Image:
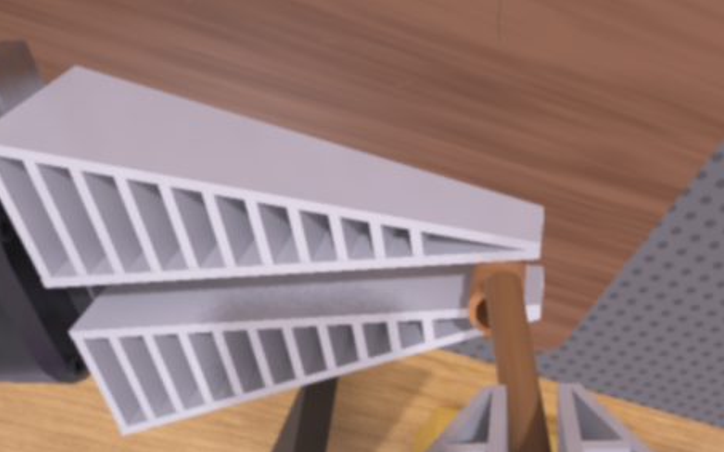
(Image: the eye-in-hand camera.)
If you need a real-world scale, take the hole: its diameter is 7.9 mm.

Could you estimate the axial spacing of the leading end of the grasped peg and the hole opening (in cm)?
0.11 cm
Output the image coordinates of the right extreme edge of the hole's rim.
(515, 315)
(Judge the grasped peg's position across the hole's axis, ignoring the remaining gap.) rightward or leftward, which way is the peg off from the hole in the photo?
rightward
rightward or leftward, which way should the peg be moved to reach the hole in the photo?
leftward
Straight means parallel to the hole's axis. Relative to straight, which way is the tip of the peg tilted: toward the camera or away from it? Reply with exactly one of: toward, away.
toward
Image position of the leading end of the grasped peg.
(502, 284)
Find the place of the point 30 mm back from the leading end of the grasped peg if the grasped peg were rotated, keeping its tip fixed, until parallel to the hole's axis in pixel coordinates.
(493, 388)
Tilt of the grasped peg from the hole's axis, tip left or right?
Left
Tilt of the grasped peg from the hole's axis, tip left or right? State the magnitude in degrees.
Left, 10 degrees
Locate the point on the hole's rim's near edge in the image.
(496, 296)
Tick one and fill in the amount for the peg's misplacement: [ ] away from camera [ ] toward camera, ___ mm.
Toward camera, 7.4 mm
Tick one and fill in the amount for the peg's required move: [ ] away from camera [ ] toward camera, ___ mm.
Away from camera, 7.4 mm
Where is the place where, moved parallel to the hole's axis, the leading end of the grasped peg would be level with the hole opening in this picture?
(503, 281)
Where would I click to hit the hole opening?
(495, 313)
